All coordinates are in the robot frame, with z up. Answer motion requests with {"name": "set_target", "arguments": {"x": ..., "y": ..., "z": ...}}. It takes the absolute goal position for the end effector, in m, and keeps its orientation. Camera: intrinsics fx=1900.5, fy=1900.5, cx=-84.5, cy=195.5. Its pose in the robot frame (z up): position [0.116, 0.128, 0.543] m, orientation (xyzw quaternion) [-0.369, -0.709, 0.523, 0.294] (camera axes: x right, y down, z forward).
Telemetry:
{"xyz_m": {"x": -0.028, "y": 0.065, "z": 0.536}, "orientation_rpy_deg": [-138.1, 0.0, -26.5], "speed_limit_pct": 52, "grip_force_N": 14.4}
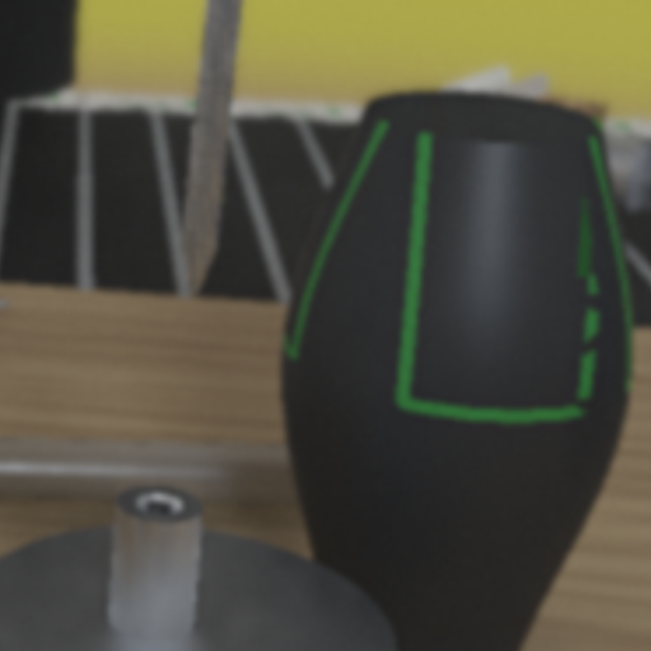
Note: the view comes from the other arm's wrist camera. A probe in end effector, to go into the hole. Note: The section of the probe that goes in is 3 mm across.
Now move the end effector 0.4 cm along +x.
{"name": "set_target", "arguments": {"x": -0.024, "y": 0.065, "z": 0.536}}
